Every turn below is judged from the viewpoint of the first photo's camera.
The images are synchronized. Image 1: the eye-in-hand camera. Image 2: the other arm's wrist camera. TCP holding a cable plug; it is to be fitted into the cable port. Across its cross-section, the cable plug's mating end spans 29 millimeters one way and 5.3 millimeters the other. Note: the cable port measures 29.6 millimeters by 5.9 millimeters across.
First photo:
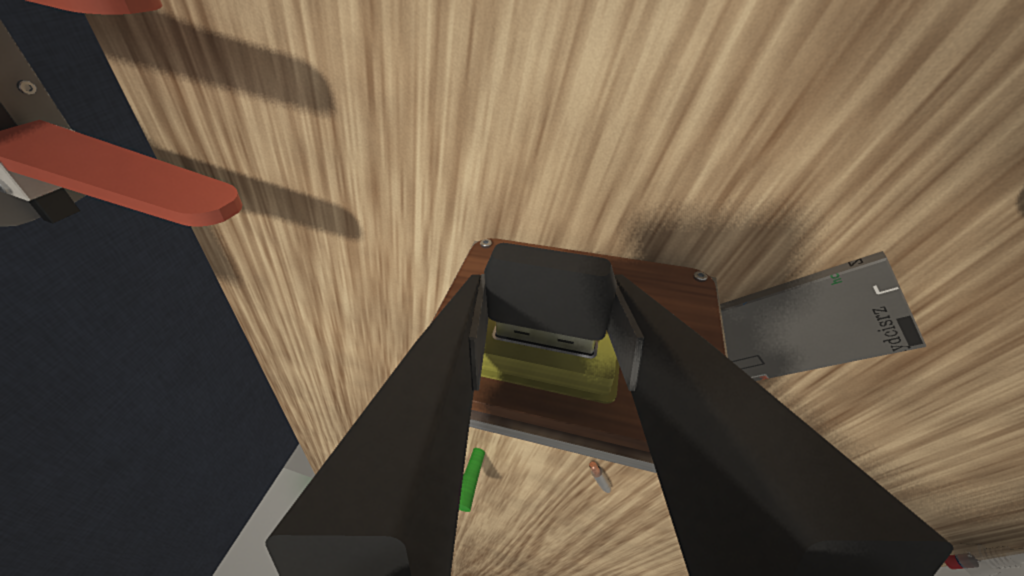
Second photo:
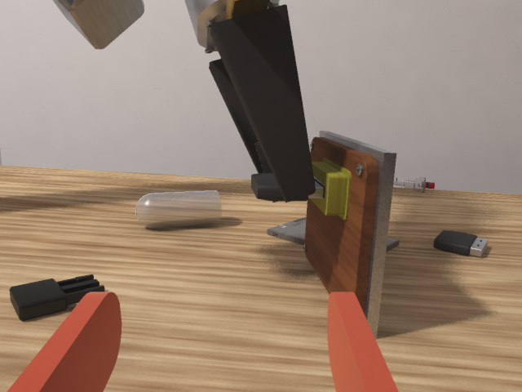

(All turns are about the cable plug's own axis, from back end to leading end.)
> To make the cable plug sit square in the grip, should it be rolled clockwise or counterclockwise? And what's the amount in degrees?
Counterclockwise, 14°

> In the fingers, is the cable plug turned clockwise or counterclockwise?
Clockwise
